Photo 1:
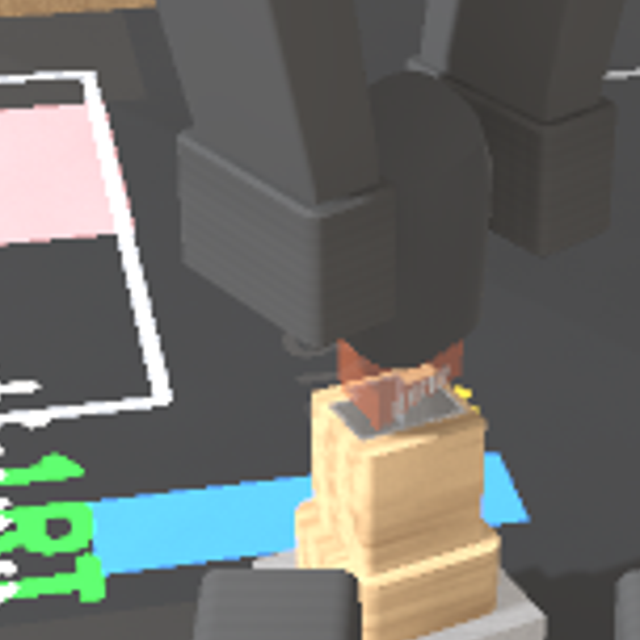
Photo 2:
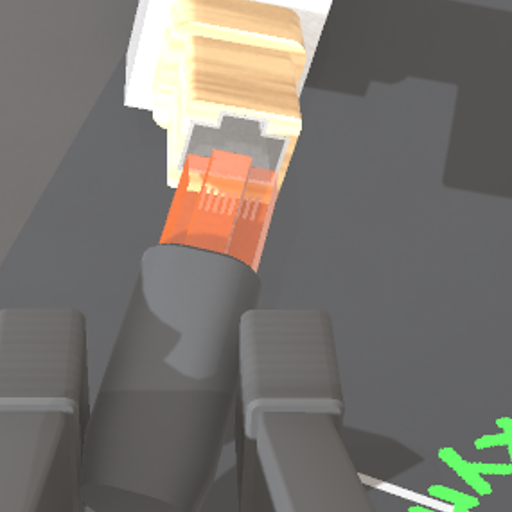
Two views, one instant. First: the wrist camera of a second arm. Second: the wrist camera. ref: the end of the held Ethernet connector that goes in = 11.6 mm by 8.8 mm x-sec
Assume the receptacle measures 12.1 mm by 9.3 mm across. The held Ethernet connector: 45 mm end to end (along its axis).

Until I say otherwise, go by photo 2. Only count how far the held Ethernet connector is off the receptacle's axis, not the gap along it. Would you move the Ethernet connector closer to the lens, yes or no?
Yes

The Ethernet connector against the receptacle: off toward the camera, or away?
away

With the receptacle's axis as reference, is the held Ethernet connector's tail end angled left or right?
left

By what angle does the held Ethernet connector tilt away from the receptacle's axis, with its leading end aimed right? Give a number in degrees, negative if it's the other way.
+17.3

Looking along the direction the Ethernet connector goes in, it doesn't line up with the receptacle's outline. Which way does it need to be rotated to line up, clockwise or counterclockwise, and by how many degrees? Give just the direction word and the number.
clockwise 12.1

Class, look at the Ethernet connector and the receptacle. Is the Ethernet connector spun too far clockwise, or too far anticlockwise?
anticlockwise

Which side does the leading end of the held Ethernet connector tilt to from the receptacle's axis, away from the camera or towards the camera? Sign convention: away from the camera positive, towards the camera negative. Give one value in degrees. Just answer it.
-19.0

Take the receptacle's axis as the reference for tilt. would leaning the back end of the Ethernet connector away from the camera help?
no
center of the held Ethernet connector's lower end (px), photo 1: [400, 383]
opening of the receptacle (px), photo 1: [397, 408]
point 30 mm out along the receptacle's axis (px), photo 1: [399, 166]
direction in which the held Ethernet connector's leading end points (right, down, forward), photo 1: [-0.04, 0.58, 0.82]
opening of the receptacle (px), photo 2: [233, 153]
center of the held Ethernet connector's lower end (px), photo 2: [232, 175]
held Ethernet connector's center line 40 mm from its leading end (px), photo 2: [146, 468]
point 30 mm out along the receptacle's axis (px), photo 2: [245, 314]
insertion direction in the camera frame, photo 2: [0.01, -0.59, 0.81]
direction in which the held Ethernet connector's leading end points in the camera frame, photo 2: [0.28, -0.80, 0.53]
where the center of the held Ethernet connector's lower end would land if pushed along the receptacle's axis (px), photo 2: [231, 157]
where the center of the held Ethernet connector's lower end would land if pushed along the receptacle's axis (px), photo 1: [400, 411]
